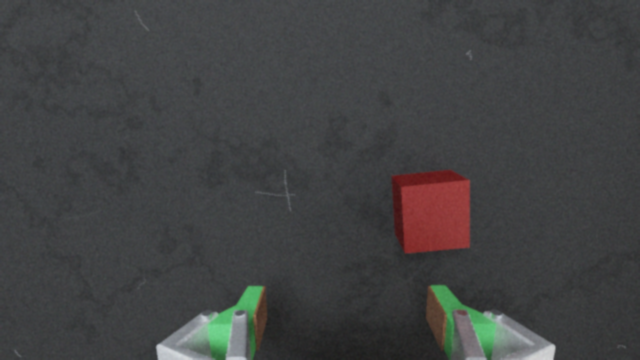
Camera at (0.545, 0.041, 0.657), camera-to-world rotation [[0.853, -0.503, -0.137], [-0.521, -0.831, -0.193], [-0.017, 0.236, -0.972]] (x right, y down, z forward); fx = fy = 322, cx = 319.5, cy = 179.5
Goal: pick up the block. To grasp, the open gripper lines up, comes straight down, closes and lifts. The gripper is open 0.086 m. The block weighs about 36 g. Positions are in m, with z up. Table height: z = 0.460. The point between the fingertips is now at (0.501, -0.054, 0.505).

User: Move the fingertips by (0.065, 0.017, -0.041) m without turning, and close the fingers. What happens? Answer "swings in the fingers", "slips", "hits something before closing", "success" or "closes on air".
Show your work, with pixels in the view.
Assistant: Open fingertips: (349, 194) and (488, 193)
Their height above the table: 0.004 m
Way in: clear.
The fingers overlap it by 0.024 m from their tips.
Width at the pads: 0.037 m
Once gripped, the pads press on it head-on.
Weight: about 36 g
Center of mass: (428, 209), 0.007 m horizontally from the middle of where it's gripped
The pads can hold that.
Answer: success
